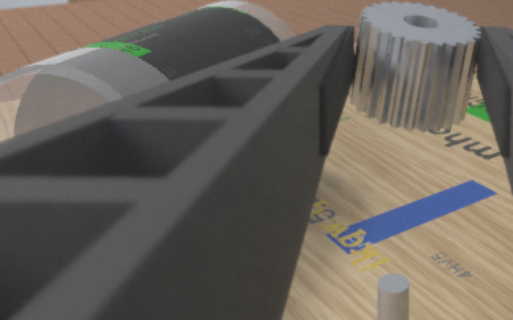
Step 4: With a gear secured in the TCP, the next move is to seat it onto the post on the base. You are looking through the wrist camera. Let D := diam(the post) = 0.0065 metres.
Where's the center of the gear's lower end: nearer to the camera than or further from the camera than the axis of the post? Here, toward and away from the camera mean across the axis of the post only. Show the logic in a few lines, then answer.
Bottom at x=407, y=101, post at x=393, y=282
Gap along the axis ≈ 38.3 mm
Pushed straight on, it lands at x=406, y=287
Its miss has a component of 4.2 px nearer to the camera
Scale that way ≈ 3.07 px/mm
Offset = 4.2 / 3.07 = 1.4 mm
Answer: Nearer
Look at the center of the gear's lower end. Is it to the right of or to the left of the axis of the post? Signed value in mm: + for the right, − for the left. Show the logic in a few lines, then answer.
Bottom at x=407, y=101, post at x=393, y=282
Gap along the axis ≈ 38.3 mm
Pushed straight on, it lands at x=406, y=287
Its miss has a component of 12.6 px to the right
Scale that way ≈ 4.95 px/mm
Offset = 12.6 / 4.95 = 2.5 mm
Answer: 2.5
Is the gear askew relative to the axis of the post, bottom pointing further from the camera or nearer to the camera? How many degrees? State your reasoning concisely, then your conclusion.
Bottom at x=407, y=101
10 mm back along its center line: x=415, y=54
If it were straight, that would be at x=407, y=51
The difference has a component of 1.6 px nearer to the camera
At about 1.35 px/mm, that's 1.6 / 1.35 = 1.2 mm
Its tail end leans asin(1.2 / 10) = 7° that way, so its bottom points further from the camera
Answer: 7 degrees further
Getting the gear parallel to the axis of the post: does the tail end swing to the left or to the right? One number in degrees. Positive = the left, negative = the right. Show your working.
Bottom at x=407, y=101
10 mm back along its center line: x=415, y=54
If it were straight, that would be at x=407, y=51
The difference has a component of 8.0 px to the right
At about 5.19 px/mm, that's 8.0 / 5.19 = 1.5 mm
Its tail end leans asin(1.5 / 10) = 9° that way, so its bottom points to the left
Answer: 9
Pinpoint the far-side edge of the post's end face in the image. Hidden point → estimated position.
x=393, y=273
